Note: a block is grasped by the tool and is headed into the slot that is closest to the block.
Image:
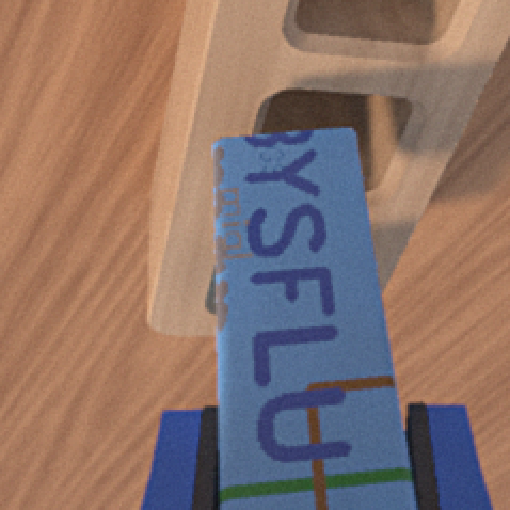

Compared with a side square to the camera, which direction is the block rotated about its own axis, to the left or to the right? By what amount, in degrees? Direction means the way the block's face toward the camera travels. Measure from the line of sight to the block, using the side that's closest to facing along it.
2 degrees right
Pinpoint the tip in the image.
(285, 170)
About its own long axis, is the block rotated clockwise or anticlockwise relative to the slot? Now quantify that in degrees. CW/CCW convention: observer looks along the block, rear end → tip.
14 degrees anticlockwise
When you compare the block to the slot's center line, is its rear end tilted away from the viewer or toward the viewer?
Away
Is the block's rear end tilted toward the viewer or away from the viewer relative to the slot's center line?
Away
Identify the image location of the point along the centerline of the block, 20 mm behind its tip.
(297, 297)
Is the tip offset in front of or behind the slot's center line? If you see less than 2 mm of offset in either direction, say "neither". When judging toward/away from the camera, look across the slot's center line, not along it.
In front
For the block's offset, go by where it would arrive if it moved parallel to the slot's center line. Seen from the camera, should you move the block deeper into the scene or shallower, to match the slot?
Deeper
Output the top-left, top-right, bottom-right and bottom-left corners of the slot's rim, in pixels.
(275, 95), (421, 107), (379, 202), (246, 195)
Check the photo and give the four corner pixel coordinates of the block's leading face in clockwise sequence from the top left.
(211, 136), (356, 125), (351, 200), (222, 211)
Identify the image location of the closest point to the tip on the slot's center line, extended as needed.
(338, 194)
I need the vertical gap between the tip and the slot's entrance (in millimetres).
8
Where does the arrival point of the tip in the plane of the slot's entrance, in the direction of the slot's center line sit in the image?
(280, 129)
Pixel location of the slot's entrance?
(330, 152)
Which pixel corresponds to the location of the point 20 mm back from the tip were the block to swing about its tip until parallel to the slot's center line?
(301, 287)
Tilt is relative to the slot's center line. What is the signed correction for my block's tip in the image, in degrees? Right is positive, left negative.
-2°
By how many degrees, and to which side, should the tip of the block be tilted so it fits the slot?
2° to the left
